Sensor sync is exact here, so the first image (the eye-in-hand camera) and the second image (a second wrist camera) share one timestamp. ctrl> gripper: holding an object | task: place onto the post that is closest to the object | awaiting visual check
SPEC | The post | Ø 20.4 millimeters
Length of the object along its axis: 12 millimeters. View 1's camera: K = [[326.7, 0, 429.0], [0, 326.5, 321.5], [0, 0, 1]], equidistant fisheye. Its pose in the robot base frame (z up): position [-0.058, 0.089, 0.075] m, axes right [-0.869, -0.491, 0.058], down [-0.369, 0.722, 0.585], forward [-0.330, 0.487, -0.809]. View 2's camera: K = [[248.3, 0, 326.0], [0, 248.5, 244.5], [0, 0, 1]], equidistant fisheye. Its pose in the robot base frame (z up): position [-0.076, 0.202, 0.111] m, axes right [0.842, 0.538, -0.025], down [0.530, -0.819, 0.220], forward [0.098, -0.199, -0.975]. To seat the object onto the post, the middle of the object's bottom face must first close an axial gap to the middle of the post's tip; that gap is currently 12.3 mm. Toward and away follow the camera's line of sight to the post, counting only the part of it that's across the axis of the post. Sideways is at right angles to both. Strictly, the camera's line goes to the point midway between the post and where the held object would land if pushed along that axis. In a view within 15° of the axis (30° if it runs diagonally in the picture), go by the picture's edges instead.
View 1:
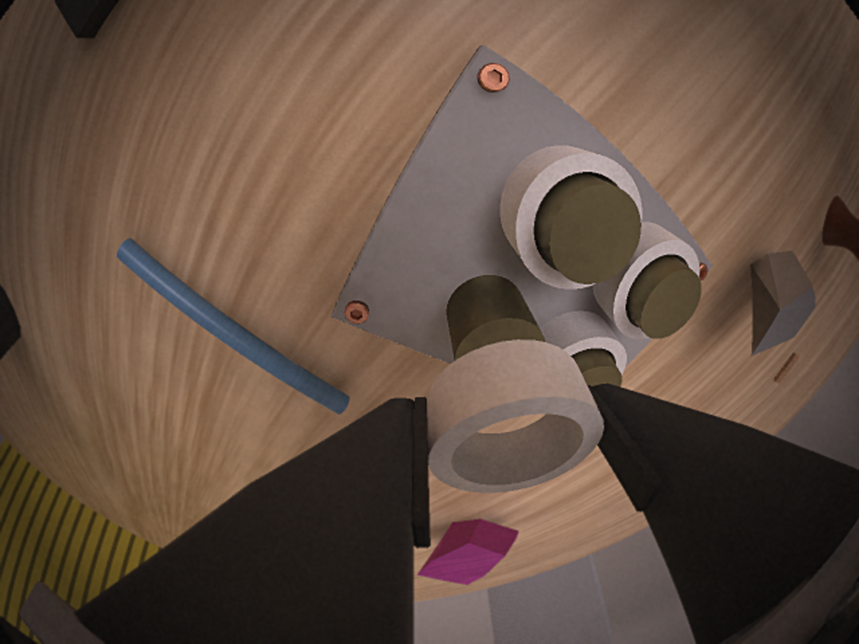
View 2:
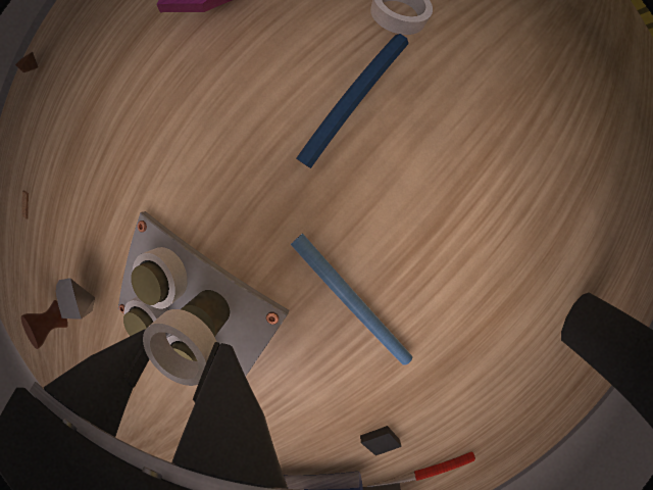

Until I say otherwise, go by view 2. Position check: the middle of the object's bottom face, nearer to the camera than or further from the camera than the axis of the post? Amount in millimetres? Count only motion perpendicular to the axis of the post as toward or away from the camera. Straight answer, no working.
nearer, 1.2 mm
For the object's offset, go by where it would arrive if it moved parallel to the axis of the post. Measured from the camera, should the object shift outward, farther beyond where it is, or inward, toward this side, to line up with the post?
Outward
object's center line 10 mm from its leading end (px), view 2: [175, 353]
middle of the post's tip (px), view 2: [196, 325]
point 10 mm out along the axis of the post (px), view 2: [185, 336]
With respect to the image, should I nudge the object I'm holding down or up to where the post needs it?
up
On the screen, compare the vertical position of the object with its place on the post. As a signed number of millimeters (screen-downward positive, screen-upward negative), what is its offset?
+1.5 mm
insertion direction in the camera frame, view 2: [0.03, -0.22, 0.98]
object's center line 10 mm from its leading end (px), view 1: [516, 443]
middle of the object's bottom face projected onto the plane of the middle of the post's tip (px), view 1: [492, 356]
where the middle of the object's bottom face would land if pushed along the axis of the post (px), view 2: [199, 326]
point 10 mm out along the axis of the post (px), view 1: [512, 390]
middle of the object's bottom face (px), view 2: [186, 340]
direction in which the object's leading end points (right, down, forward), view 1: [-0.03, -0.59, 0.81]
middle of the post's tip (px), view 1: [501, 356]
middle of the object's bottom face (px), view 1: [505, 399]
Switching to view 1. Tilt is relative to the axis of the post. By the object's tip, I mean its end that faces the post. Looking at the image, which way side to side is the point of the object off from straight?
Right
